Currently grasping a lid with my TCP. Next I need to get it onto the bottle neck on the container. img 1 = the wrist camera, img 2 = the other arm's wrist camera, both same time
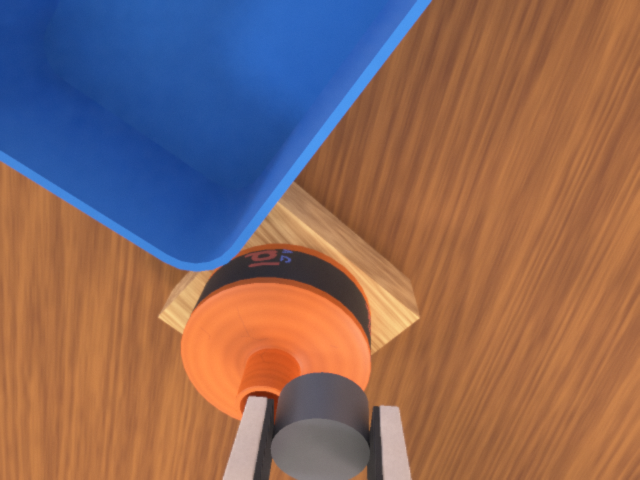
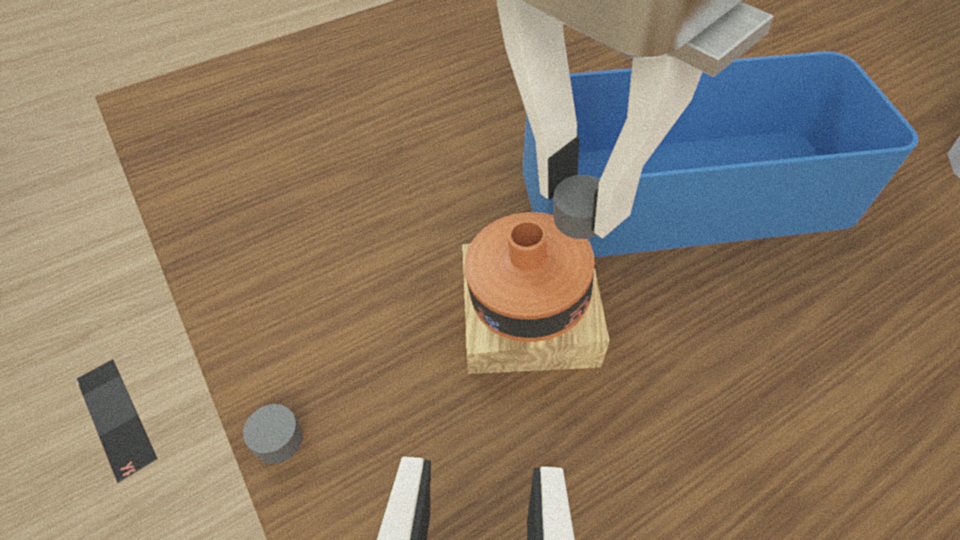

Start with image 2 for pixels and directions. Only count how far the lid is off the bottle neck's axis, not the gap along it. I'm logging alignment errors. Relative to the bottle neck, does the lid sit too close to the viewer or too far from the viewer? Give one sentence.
It sits too close to the viewer.
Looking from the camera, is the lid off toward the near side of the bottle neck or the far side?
Near side
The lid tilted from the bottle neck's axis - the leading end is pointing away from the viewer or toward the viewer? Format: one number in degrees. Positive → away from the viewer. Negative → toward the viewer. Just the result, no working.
+2
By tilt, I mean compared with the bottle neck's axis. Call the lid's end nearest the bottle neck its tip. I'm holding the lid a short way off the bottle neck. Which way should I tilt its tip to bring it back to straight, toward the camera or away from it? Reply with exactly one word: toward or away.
toward
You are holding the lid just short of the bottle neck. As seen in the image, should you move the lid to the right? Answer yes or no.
No
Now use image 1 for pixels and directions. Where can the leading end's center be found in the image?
x=323, y=404
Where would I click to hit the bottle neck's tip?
x=264, y=408
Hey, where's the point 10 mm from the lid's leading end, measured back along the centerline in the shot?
x=321, y=436
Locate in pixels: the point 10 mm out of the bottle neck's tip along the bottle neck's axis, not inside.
x=257, y=436
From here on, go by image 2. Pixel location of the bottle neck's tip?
x=526, y=234
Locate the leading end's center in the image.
x=580, y=218
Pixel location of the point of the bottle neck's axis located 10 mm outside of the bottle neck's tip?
x=525, y=220
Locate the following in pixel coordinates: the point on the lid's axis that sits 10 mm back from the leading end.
x=581, y=203
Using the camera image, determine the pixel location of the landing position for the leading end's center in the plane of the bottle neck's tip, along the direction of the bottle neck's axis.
x=580, y=234
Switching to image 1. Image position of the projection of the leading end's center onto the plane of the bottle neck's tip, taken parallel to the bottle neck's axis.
x=326, y=373
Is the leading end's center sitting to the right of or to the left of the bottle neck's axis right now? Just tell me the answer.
right
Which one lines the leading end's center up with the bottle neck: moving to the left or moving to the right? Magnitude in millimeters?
left, 16.0 mm
